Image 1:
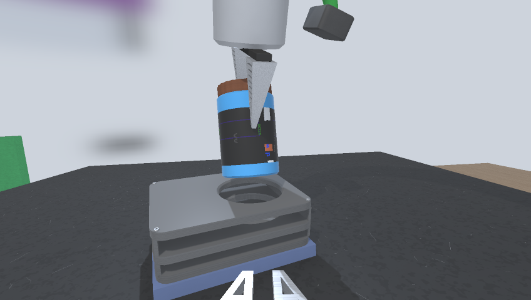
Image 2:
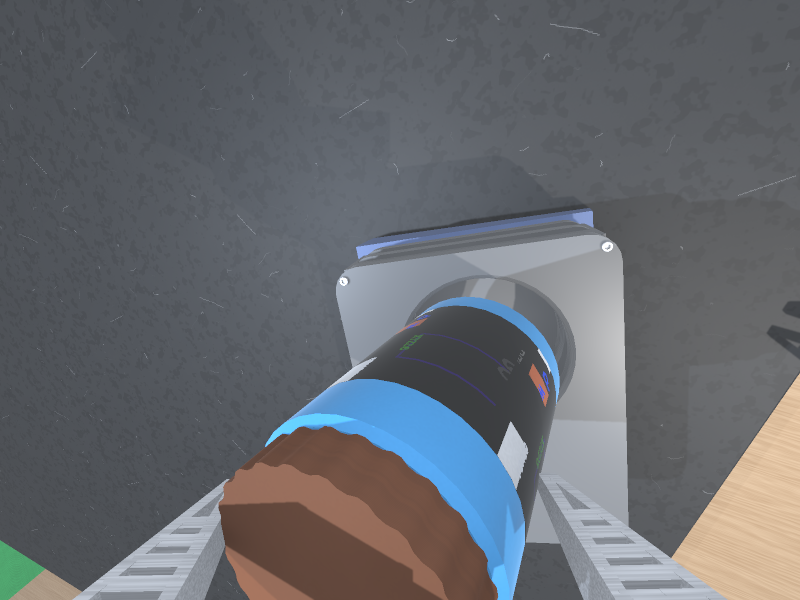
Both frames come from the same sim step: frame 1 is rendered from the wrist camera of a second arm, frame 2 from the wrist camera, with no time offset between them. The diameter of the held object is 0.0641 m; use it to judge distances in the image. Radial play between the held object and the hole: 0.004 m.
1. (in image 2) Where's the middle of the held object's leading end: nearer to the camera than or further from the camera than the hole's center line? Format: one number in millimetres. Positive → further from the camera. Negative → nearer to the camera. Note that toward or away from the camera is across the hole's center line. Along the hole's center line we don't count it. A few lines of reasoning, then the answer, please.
Image 2: leading end at [476, 369], hole at [484, 357]
Image 1: leading end at [251, 175], hole at [250, 188]
Let g be the gap along the axis, d the offset away from image 2's camera, and s the offset to the right in image 2
s ≈ -3.5 mm
In image 2 it looks 5.0 mm out along the axis: 0.44 g + 0.9 d + 0.02 s = 5.0
In image 1 it looks 14.9 mm out along the axis: 0.92 g - 0.1 d - 0.38 s = 14.9
Solving: g = 14.6 mm, d = -1.5 mm
So: -1.5
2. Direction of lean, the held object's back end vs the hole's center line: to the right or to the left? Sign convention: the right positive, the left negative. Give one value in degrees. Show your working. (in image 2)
Leading end at [476, 369]
50 mm back along its center line: [428, 442]
If it were straight, that would be at [475, 450]
The difference has a component of 47.6 px to the left
At about 3.39 px/mm, that's 47.6 / 3.39 = 14.0 mm
Its back end leans asin(14.0 / 50) = 16° that way, so its leading end points to the right
So: -16
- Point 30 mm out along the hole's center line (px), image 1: [250, 163]
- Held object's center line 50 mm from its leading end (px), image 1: [247, 131]
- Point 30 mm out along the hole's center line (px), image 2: [485, 393]
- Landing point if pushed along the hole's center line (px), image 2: [476, 354]
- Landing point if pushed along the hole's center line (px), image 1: [251, 187]
